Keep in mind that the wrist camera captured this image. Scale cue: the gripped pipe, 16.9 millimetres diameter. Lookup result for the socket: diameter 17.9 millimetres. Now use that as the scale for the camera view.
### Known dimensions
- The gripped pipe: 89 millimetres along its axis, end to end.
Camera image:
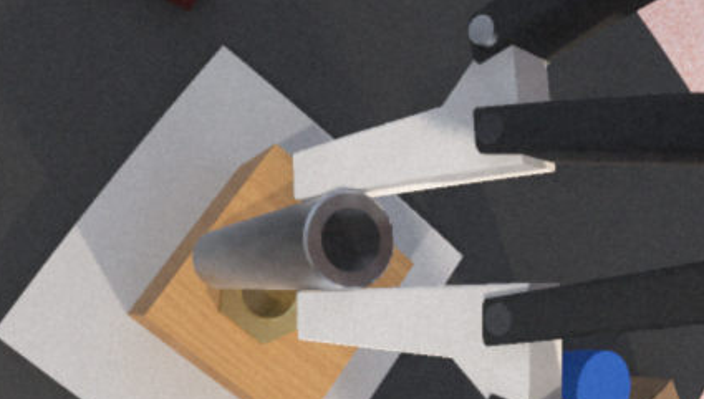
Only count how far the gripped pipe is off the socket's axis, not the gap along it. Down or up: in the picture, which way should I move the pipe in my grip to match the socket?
down
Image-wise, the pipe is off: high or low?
High
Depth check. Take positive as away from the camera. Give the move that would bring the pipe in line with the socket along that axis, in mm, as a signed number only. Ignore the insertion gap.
+17
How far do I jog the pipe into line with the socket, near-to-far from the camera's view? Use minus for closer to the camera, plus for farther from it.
+17 mm
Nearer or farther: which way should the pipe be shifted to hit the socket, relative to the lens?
Farther
